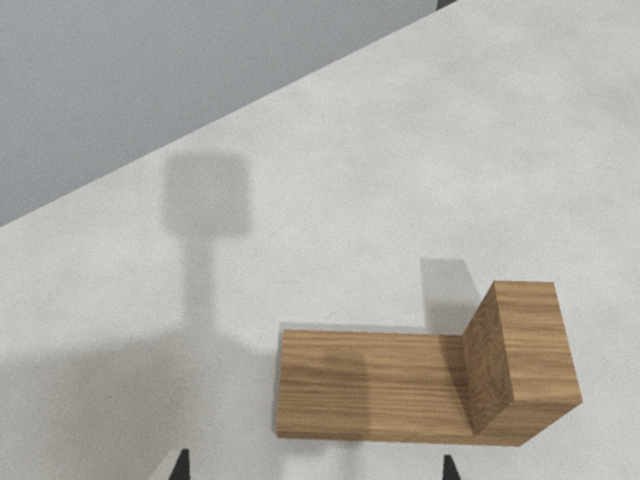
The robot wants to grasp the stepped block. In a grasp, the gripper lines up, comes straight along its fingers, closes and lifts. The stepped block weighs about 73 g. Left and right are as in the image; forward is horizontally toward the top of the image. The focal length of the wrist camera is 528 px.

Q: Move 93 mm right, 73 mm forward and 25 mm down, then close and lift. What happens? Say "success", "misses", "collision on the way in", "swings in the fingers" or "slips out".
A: success
